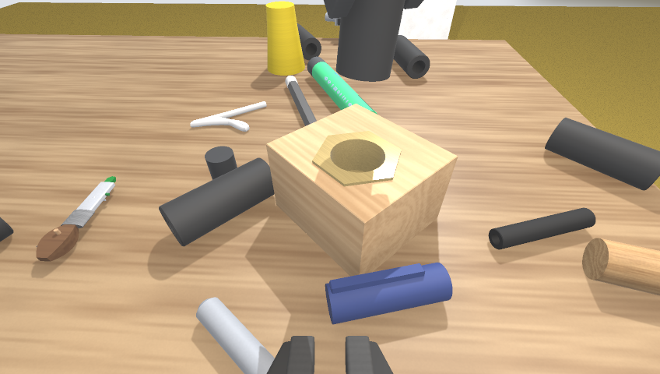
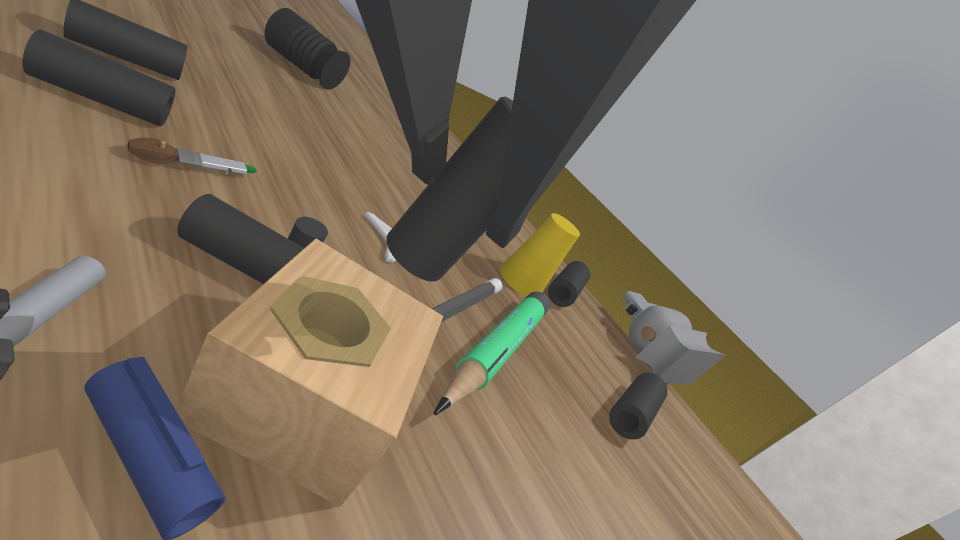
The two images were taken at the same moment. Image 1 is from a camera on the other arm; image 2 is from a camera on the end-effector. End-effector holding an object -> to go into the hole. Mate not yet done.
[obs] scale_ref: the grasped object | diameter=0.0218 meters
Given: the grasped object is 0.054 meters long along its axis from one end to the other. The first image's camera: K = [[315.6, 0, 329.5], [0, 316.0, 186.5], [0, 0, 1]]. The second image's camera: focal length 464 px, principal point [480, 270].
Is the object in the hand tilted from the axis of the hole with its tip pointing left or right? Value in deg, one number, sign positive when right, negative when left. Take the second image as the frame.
-8
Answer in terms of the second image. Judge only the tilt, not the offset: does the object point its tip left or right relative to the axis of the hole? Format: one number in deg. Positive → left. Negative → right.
8
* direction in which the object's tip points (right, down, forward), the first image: [-0.09, 0.80, 0.60]
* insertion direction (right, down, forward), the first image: [0.01, 0.73, 0.68]
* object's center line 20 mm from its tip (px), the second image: [454, 210]
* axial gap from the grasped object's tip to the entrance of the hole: 30 mm
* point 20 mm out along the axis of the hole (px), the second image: [361, 274]
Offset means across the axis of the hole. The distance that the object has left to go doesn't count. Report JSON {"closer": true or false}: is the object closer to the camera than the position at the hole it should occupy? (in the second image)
{"closer": false}
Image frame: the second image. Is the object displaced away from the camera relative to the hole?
Yes
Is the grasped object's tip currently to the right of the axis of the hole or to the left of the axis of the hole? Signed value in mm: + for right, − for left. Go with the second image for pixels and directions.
11
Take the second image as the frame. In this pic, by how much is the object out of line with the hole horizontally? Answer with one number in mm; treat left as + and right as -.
-11 mm
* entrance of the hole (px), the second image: [335, 318]
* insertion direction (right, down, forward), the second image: [-0.53, 0.71, 0.45]
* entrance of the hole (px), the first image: [357, 154]
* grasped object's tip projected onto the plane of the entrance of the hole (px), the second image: [374, 318]
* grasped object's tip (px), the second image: [415, 254]
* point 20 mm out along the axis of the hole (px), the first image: [360, 113]
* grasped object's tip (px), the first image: [362, 72]
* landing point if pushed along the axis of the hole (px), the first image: [358, 135]
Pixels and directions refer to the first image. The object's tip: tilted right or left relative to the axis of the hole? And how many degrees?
5° left
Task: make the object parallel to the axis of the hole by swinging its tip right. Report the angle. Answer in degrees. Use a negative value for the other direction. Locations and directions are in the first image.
5
